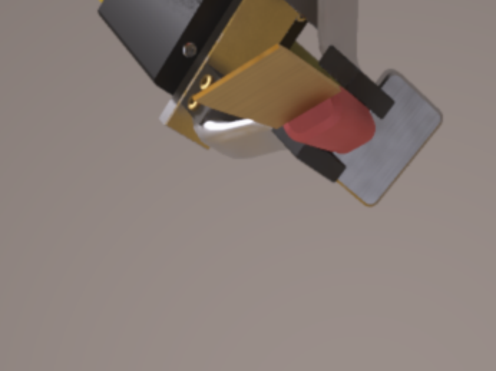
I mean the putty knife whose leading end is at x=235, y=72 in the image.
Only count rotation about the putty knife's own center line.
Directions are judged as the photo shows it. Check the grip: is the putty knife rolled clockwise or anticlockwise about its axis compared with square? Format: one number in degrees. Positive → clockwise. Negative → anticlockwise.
24
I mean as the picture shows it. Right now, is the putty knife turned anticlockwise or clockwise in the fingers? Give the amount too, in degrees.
24 degrees clockwise
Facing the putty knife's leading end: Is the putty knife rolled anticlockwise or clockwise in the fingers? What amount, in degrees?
24 degrees clockwise
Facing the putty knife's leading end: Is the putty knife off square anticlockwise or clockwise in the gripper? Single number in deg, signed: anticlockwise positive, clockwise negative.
-24
